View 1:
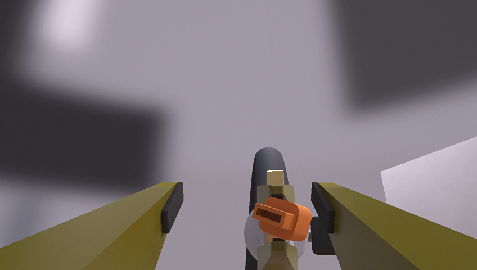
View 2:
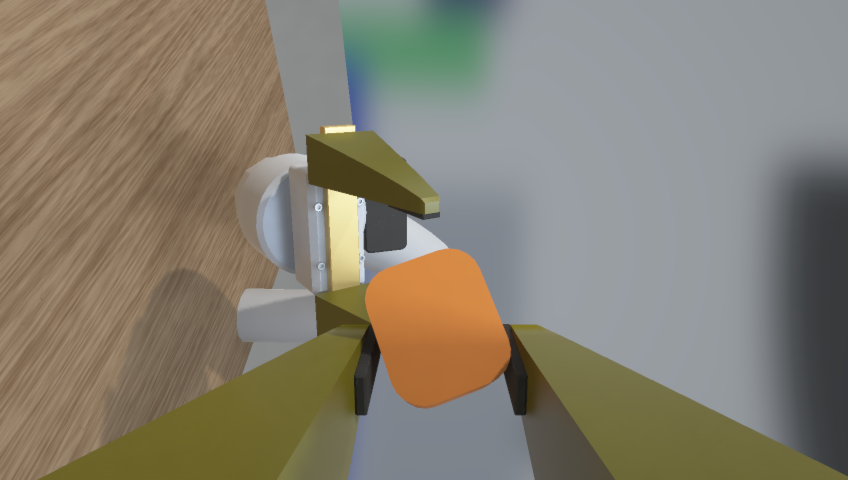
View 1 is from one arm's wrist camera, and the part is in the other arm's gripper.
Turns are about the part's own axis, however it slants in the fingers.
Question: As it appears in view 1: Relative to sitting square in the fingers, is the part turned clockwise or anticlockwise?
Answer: Clockwise
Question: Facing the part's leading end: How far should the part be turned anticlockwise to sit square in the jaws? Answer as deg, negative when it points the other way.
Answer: 20
